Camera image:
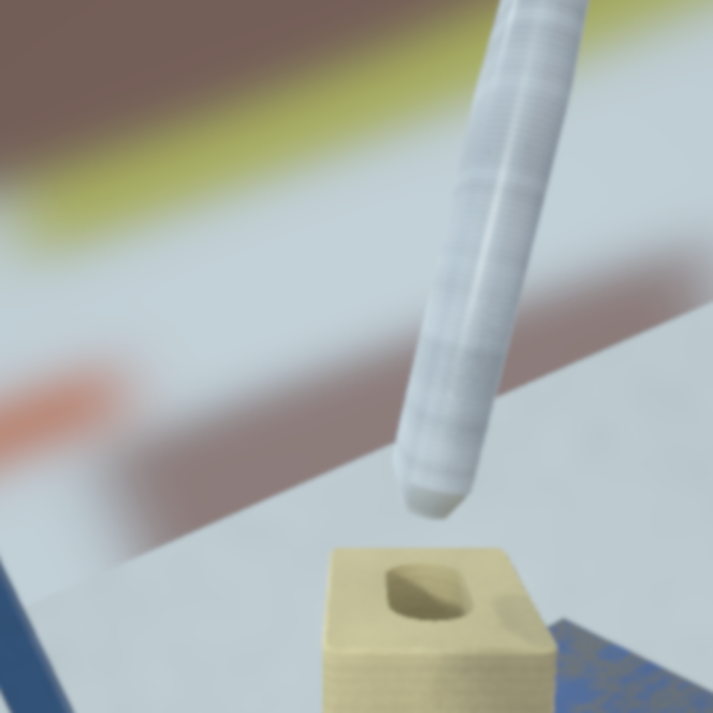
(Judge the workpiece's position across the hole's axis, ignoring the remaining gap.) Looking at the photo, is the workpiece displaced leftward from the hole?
Yes
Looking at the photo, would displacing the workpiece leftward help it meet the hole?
No
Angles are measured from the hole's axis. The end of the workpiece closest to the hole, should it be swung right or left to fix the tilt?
It should be swung right.
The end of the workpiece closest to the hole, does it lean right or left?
It leans left.
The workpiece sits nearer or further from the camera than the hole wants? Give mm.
Further, 4.7 mm.
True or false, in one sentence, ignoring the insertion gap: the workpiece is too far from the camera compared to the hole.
True, it is too far from the camera.
